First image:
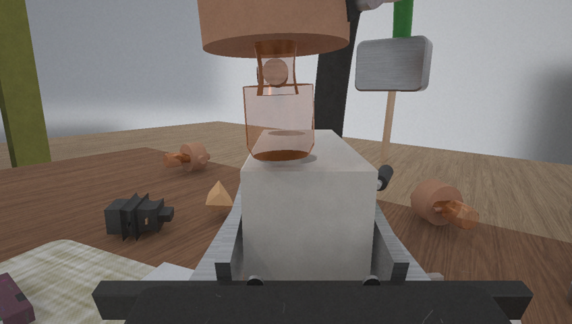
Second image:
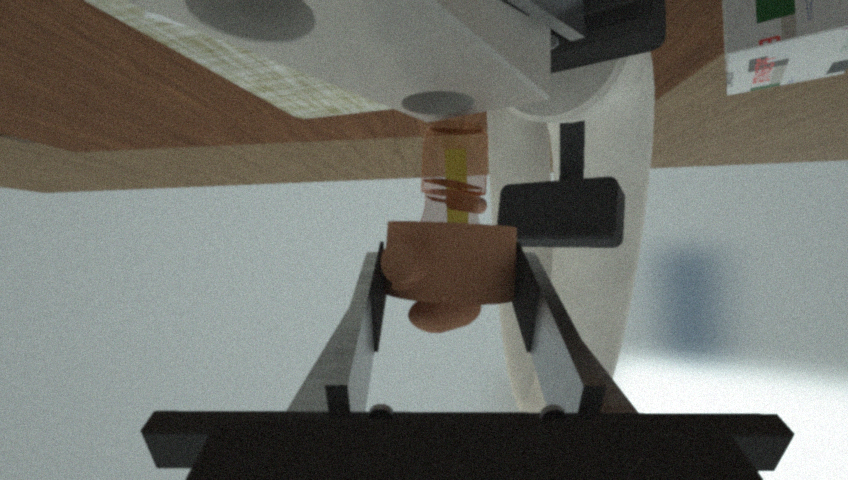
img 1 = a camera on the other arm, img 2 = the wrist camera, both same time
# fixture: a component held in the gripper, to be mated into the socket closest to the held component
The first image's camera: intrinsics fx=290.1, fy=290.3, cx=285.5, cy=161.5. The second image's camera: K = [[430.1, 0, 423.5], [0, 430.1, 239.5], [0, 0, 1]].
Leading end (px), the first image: [281, 155]
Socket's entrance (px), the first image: [287, 157]
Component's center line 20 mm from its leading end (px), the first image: [278, 95]
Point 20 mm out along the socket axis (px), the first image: [287, 106]
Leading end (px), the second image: [456, 128]
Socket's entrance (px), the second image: [438, 104]
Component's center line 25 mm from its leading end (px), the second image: [452, 198]
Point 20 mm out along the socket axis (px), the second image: [438, 165]
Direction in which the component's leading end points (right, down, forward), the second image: [0.05, -1.00, 0.00]
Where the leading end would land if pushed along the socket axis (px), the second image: [456, 116]
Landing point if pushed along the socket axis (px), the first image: [281, 166]
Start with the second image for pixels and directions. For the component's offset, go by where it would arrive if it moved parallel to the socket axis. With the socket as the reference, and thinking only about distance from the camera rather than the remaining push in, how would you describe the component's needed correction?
Closer to the camera
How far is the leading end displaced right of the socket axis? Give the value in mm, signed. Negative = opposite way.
6
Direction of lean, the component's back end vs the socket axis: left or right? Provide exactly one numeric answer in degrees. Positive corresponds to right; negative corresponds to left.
-3
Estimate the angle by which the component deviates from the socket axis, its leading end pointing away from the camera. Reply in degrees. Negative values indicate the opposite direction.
0
